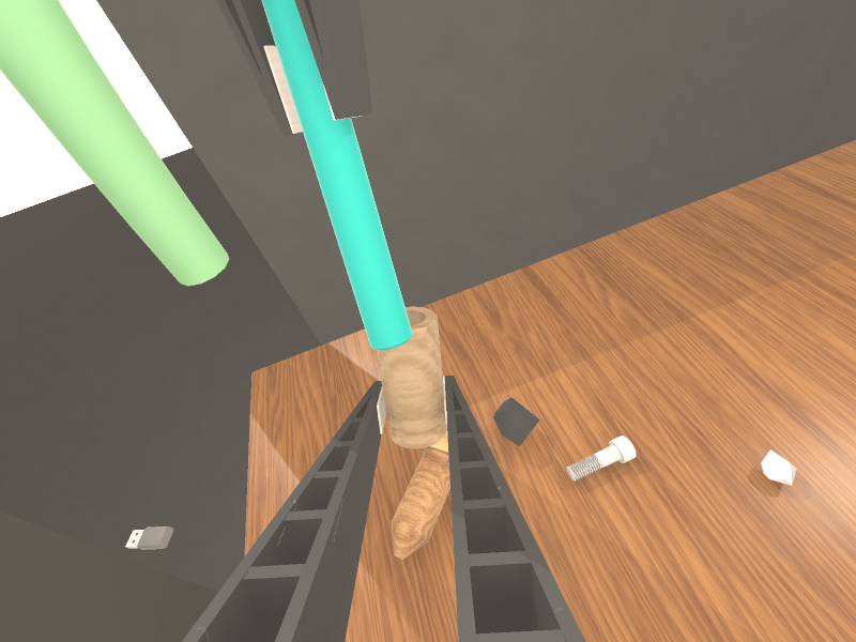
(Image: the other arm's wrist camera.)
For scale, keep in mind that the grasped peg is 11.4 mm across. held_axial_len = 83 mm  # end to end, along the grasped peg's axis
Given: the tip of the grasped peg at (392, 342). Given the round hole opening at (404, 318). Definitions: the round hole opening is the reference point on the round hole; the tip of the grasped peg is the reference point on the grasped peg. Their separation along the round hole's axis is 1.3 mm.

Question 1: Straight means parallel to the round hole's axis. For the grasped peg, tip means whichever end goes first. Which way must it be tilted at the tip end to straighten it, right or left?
left

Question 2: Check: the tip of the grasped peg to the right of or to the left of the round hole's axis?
Left

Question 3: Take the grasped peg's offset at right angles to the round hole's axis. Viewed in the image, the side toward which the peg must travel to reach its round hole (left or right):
Right

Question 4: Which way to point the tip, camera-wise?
Away from the camera.

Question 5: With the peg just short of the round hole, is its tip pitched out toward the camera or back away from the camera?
Out toward the camera

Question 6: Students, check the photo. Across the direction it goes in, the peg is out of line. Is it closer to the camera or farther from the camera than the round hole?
Closer

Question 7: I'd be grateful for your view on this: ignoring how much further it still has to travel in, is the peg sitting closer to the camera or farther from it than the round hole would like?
closer
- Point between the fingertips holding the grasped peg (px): (327, 124)
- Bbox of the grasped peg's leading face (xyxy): [374, 335, 410, 350]
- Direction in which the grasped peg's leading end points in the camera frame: [0.26, 0.94, 0.24]
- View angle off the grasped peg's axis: 74°
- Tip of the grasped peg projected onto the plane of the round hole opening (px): (393, 347)
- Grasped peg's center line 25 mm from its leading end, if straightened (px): (379, 248)
